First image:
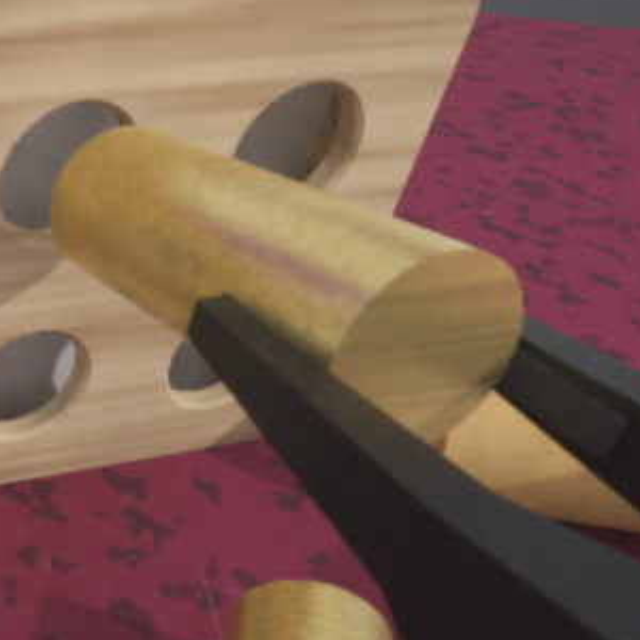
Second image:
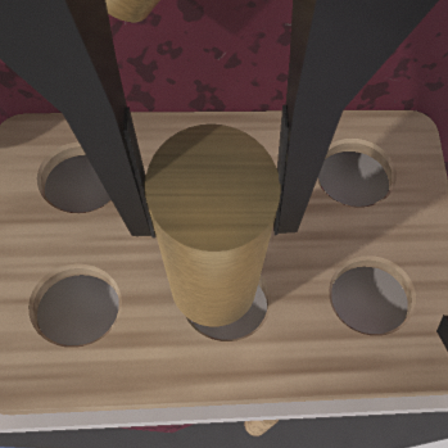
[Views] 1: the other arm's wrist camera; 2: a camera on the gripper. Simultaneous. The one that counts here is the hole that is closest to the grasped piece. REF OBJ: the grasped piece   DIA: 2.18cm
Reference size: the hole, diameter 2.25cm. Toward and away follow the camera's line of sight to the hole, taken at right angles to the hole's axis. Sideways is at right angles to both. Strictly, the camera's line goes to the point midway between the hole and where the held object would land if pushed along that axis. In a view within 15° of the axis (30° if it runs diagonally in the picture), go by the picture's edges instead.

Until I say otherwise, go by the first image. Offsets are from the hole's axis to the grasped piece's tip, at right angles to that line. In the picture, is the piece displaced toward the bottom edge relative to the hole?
No
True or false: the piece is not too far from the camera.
False
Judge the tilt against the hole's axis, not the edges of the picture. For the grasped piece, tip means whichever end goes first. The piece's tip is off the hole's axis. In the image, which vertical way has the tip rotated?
Down
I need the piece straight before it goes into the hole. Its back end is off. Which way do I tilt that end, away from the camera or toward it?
Away from the camera.
